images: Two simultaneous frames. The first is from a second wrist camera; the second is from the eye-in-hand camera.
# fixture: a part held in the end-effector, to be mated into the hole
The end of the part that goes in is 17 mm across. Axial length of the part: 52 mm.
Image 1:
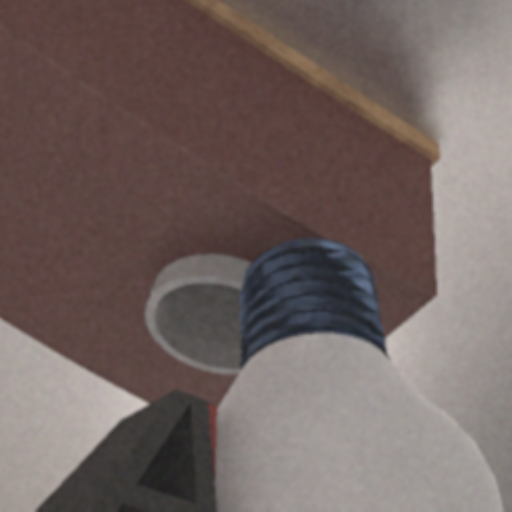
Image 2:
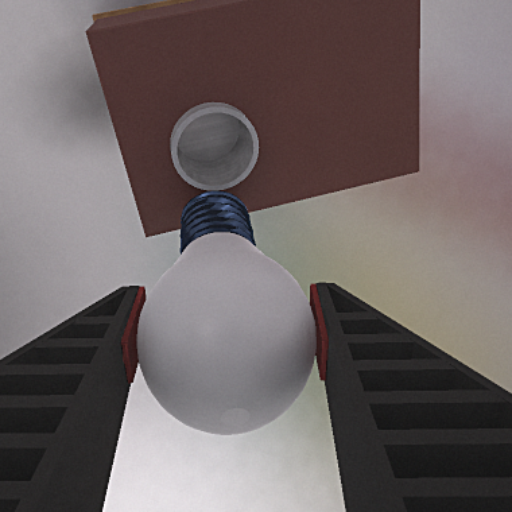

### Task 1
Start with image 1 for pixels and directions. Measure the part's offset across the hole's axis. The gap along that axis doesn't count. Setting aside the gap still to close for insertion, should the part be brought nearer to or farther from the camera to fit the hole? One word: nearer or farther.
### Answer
farther
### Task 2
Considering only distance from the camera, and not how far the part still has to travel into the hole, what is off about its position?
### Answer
It is too close to the camera
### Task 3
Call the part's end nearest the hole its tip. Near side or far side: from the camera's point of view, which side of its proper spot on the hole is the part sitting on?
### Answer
Near side
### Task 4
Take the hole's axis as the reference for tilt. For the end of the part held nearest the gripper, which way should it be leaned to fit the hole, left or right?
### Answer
left
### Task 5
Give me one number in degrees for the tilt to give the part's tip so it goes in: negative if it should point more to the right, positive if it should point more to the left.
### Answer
-9°
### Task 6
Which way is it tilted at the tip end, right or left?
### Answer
left
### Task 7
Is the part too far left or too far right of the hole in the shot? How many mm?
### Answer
Right, 10.3 mm
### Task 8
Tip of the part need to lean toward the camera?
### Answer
Yes
